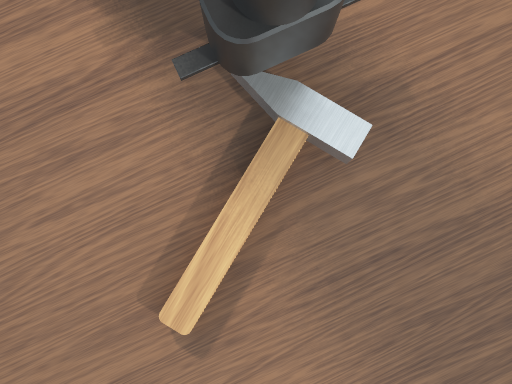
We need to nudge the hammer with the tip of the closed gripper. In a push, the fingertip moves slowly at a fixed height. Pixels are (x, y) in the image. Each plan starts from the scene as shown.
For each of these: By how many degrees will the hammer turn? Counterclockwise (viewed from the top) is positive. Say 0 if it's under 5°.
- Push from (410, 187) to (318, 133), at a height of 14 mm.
0
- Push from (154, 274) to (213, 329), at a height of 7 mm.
17
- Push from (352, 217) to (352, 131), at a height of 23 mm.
19
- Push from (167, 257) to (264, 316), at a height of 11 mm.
29
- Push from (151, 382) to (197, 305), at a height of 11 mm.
0
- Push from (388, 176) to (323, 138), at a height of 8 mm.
0
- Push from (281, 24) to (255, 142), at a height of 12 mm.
50
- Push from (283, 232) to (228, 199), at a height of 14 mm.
-21
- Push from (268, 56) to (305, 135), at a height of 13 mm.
29
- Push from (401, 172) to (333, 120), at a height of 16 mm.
12
